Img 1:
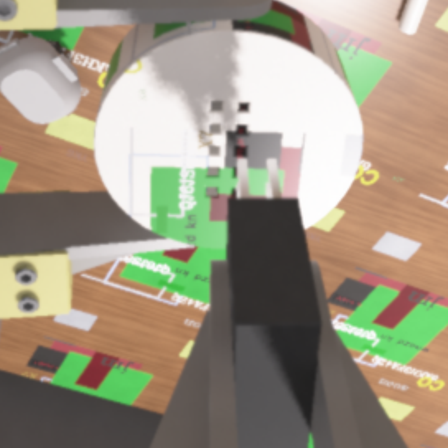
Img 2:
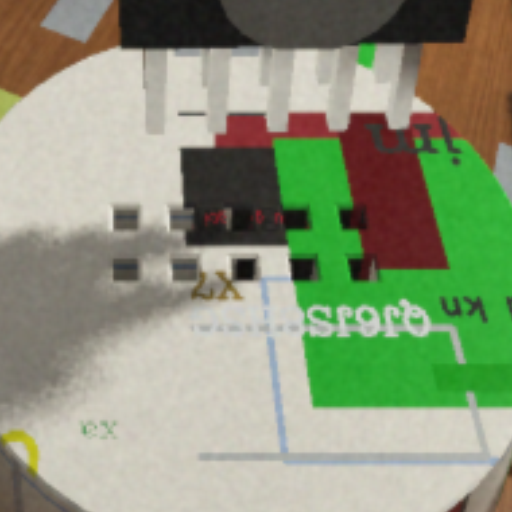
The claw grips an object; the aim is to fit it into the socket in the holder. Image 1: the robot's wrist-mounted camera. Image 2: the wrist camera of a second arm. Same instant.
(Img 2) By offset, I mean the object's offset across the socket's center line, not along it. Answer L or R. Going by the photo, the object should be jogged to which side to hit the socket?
L
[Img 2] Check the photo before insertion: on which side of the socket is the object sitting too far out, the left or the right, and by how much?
The right, 1.5 mm
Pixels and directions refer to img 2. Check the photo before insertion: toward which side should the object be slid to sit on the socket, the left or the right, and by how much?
The left, 1.5 mm
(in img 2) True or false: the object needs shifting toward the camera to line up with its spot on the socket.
True
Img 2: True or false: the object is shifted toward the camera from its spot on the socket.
False
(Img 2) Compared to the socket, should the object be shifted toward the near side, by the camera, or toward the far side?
Toward the near side, 4.8 mm.
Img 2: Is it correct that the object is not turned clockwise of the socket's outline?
Yes
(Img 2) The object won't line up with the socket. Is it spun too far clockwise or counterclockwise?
It's spun 2° too far counterclockwise.
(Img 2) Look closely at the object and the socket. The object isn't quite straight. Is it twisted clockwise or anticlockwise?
anticlockwise
